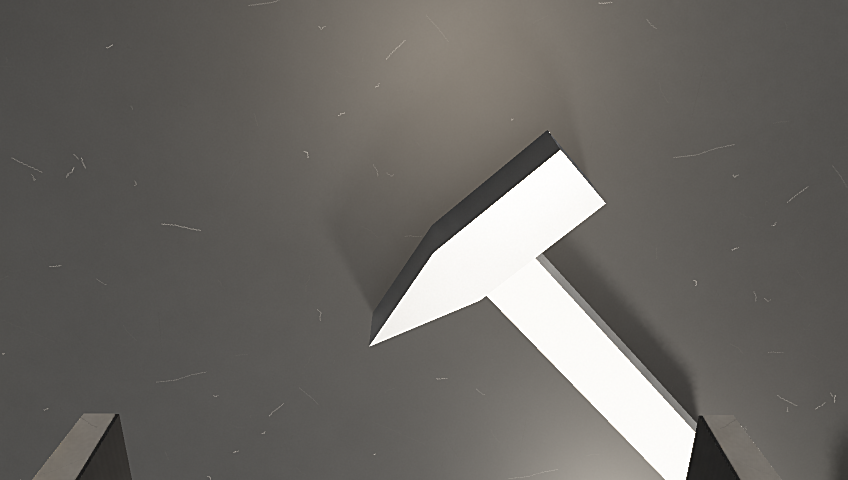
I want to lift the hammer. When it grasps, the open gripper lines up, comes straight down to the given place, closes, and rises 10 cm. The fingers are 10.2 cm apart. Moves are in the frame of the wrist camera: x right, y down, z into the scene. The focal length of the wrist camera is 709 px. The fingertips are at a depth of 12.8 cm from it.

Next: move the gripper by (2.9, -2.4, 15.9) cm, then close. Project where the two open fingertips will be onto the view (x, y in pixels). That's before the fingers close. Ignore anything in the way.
(364, 271) and (616, 273)

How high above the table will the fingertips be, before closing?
3.2 cm

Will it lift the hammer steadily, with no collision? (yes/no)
no

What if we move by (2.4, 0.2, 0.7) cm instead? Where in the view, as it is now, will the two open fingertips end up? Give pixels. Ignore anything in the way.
(267, 449) and (804, 450)
